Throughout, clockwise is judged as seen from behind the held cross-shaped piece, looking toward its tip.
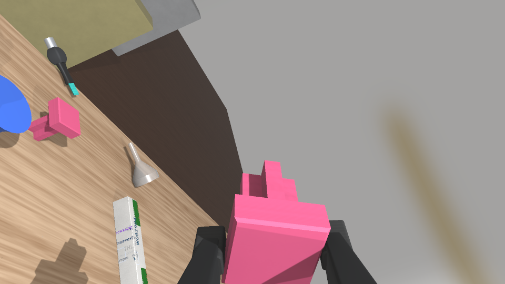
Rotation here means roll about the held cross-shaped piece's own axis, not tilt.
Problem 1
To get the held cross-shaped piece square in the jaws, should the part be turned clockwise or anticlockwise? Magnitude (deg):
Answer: Anticlockwise, 14°
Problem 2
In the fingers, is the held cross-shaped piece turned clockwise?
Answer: Yes
